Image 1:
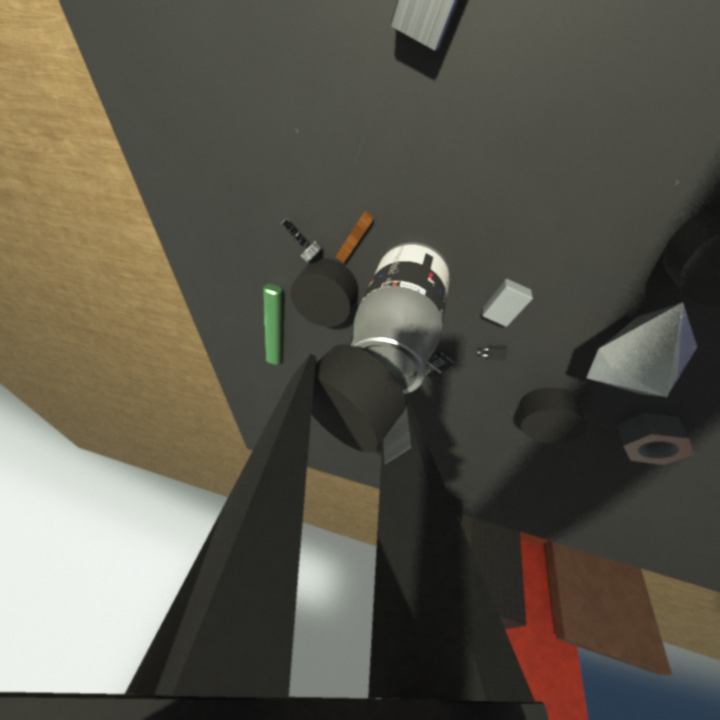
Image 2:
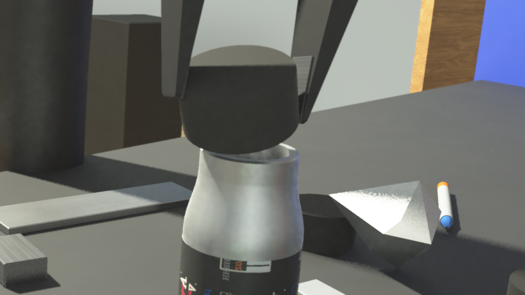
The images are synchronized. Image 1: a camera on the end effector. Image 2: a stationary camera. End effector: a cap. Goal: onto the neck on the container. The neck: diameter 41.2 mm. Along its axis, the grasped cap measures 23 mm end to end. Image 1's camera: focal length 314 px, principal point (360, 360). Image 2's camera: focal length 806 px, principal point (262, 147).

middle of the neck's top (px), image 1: (384, 369)
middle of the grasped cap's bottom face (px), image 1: (364, 382)
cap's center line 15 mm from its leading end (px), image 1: (345, 403)
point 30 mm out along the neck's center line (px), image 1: (369, 417)
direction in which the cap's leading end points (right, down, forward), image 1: [0.60, -0.61, 0.52]
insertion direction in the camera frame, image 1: [0.27, -0.69, 0.67]
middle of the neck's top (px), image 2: (250, 148)
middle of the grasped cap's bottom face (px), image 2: (241, 122)
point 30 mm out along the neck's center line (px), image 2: (256, 76)
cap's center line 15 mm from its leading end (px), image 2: (237, 89)
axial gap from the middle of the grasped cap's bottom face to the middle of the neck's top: 12 mm
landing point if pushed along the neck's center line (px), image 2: (238, 150)
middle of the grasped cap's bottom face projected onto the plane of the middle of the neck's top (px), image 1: (370, 365)
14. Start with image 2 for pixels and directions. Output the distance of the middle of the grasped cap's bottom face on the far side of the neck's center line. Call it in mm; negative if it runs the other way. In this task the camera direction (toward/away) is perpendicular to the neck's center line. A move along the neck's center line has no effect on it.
-5
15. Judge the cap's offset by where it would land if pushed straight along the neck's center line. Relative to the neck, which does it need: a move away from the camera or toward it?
away
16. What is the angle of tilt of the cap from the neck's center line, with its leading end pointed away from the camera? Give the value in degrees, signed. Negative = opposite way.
19.8
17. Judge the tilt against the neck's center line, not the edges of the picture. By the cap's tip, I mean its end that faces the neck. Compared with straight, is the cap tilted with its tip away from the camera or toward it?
It's tilted with its tip away from the camera.
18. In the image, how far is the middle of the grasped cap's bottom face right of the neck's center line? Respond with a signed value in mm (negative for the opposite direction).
-5
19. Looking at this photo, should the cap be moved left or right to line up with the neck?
It should be moved right.
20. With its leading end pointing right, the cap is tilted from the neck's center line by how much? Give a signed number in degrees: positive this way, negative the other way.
8.6
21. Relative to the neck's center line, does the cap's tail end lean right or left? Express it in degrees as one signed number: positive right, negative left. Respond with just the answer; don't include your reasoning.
-8.6
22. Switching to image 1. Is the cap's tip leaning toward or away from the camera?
It's leaning toward the camera.
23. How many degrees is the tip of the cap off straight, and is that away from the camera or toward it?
7.5°, toward the camera
